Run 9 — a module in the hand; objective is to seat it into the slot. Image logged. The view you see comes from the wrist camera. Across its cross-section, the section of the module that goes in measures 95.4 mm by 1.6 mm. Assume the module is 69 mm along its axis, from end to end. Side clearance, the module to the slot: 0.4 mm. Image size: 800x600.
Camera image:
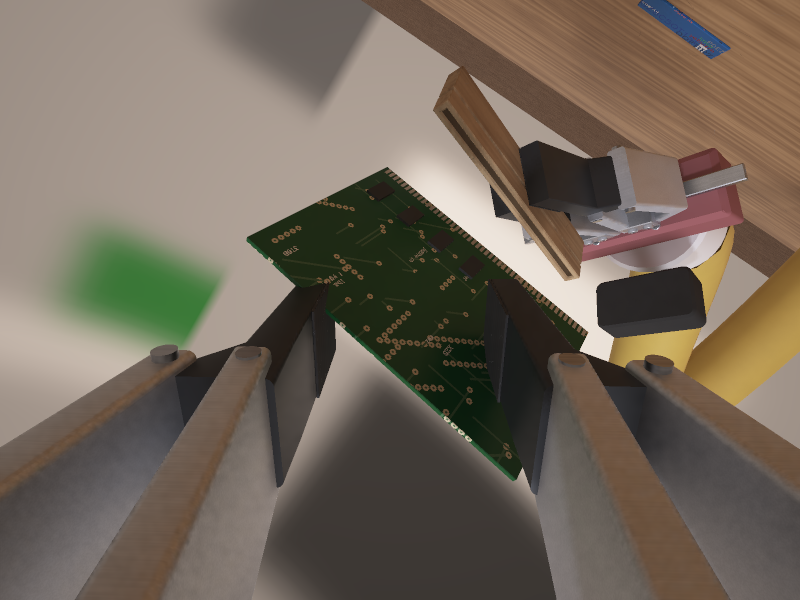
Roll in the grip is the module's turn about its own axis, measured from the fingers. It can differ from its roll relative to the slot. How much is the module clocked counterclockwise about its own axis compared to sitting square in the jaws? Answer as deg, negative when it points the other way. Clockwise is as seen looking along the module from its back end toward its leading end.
-27
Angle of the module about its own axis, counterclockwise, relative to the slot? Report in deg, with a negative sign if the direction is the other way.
30
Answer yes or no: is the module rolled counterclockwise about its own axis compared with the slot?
Yes
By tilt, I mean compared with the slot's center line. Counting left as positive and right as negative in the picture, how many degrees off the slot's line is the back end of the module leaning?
16°
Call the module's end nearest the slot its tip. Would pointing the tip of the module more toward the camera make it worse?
No
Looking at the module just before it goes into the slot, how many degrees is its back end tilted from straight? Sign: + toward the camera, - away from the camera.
+19°
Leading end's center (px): (483, 247)
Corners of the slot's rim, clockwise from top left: (444, 116), (449, 113), (570, 274), (565, 275)
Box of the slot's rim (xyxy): [444, 113, 570, 275]
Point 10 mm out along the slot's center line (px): (511, 223)
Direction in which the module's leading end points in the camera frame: [0.54, -0.48, 0.69]
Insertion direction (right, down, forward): [0.30, -0.80, 0.52]
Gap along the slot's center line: 26.7 mm
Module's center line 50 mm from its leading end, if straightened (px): (450, 366)
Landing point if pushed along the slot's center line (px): (496, 197)
